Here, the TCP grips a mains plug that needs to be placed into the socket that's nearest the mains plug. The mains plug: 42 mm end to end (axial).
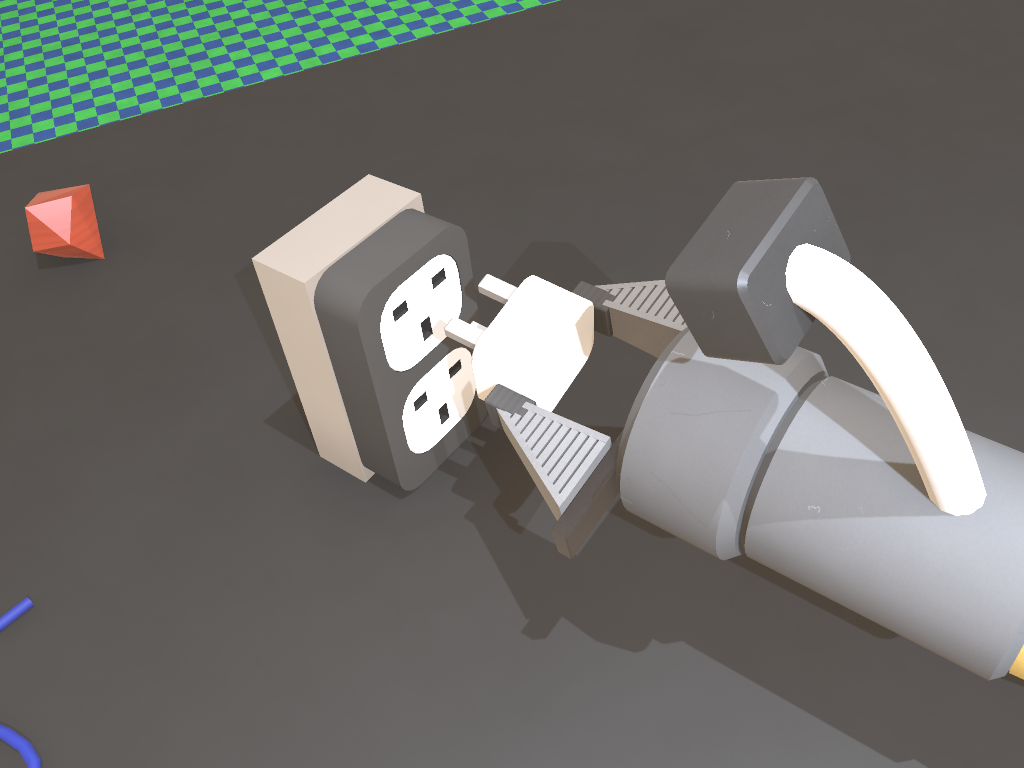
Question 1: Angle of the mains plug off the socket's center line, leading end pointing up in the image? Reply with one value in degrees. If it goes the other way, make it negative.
2
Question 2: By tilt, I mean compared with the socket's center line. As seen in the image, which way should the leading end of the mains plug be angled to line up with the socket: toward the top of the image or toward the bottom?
bottom
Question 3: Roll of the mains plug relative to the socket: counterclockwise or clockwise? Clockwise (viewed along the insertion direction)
Counterclockwise
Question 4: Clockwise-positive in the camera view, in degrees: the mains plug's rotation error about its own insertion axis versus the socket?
-10°
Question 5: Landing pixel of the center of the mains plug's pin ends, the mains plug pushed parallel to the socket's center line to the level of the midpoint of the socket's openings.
(429, 301)
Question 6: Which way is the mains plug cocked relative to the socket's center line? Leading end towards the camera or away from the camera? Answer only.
Towards
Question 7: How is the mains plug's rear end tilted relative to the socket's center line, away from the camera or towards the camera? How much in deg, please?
Away, 10°
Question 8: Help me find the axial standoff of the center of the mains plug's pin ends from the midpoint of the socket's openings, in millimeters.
19.1 mm
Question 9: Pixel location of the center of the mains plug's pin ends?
(468, 318)
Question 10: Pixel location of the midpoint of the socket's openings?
(423, 313)
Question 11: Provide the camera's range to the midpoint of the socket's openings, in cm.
37.4 cm
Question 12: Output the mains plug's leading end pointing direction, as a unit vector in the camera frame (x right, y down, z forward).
[-0.84, -0.43, 0.32]
